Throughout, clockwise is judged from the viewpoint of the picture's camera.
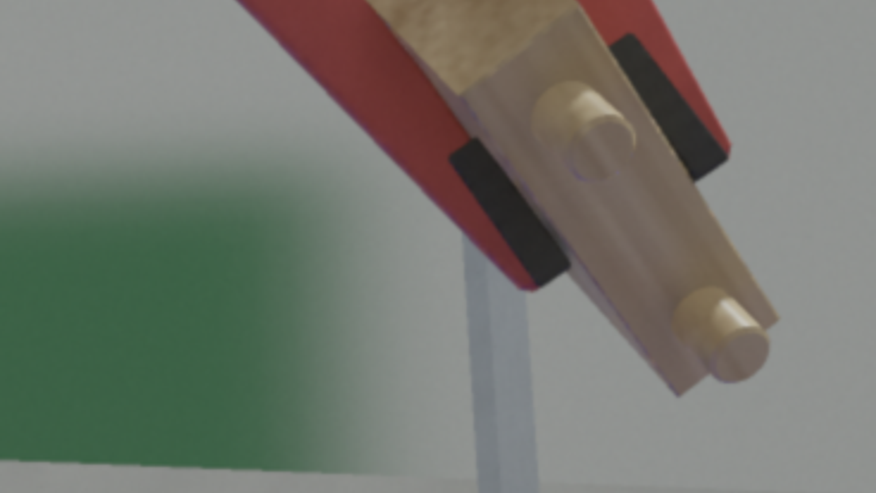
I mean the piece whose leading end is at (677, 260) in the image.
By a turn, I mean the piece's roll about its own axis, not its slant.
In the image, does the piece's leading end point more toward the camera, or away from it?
Toward
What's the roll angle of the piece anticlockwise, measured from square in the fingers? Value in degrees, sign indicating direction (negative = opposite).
4.6
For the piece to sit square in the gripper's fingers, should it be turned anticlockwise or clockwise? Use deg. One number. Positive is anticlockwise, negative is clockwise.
-4.6
